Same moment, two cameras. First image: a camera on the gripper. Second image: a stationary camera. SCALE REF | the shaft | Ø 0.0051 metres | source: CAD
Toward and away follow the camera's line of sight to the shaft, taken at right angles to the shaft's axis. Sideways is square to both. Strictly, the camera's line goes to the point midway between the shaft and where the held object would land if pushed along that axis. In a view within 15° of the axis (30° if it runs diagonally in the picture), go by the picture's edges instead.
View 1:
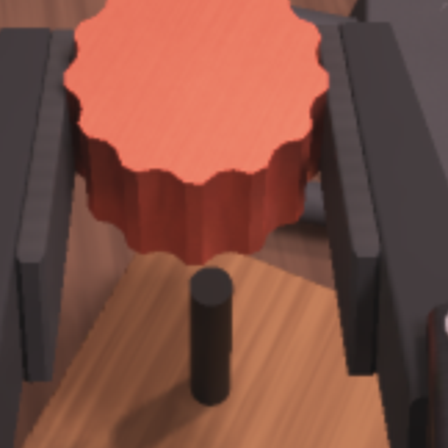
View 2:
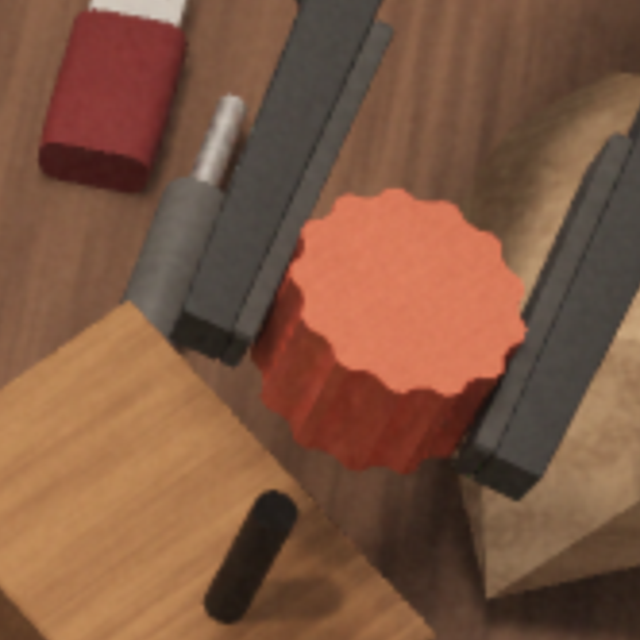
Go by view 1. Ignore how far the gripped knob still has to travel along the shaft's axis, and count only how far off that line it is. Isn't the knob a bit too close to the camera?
Yes
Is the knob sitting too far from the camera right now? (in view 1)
No
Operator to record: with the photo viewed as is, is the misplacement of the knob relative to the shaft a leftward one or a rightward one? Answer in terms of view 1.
Leftward
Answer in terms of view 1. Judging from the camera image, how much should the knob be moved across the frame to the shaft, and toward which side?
1.5 mm toward the right
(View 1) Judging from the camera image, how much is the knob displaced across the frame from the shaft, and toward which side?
1.5 mm toward the left
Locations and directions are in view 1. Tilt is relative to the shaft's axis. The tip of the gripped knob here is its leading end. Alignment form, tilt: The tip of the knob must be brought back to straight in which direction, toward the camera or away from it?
The tip must be brought back 5° toward the camera.
